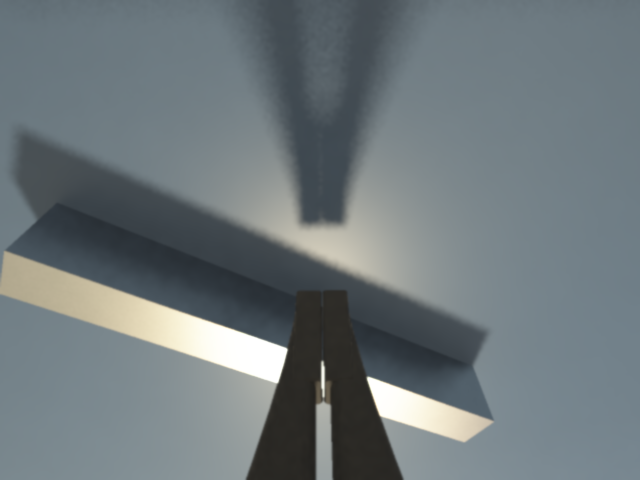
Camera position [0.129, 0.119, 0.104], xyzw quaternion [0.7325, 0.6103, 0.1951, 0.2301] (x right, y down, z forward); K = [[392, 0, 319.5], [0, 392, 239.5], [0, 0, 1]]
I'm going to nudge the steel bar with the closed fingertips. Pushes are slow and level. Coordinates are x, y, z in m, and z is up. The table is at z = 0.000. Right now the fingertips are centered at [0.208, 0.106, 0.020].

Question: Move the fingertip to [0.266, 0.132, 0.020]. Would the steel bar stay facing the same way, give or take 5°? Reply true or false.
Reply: false

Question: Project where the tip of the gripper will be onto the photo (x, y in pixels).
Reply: [419, 403]

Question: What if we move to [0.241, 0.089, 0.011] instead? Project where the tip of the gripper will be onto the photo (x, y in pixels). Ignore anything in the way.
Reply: [292, 356]

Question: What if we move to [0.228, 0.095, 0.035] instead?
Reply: [300, 390]

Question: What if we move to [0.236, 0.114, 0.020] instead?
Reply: [361, 358]
